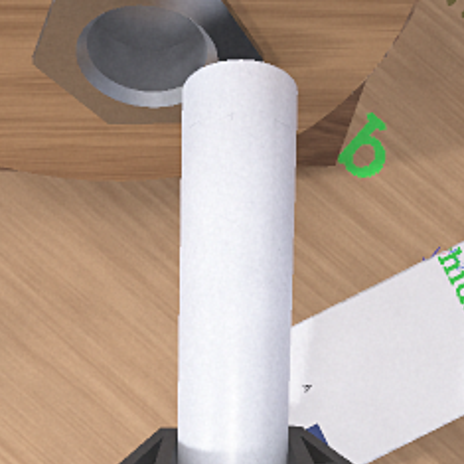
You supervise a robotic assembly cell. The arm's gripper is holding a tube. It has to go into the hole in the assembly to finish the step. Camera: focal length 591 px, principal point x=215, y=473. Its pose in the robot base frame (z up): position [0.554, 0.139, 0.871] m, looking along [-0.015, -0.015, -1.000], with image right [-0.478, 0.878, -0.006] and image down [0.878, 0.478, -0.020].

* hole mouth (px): x=147, y=62
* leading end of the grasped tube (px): x=239, y=95
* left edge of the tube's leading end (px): x=182, y=93
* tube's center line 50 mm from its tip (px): x=234, y=352
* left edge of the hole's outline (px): x=87, y=61
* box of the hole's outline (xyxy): [87, 15, 207, 100]
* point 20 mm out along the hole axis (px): x=148, y=165
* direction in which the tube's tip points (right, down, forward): [0.02, -1.00, -0.07]
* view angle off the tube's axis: 61°
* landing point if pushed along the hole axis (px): x=239, y=72
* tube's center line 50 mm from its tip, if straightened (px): x=242, y=348
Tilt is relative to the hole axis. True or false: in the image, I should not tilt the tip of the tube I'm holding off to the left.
False
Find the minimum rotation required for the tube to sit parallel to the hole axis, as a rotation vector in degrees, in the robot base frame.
[3, -5, 2]
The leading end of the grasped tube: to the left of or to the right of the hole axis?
right
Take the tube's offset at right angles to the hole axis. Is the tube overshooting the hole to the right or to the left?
right
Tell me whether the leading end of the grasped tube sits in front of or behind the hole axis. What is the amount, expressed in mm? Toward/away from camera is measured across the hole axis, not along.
behind, 2.6 mm
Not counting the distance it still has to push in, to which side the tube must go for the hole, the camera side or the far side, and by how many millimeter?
To the camera side, 2.6 mm.
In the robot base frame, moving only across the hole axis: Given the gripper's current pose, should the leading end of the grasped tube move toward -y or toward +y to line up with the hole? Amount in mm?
-y, 15.4 mm
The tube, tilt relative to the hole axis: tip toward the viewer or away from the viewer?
toward
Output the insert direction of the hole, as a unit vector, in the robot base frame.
[-0.87, -0.49, 0.00]
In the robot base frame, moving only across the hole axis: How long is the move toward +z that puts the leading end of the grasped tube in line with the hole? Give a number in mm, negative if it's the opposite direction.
+3.2
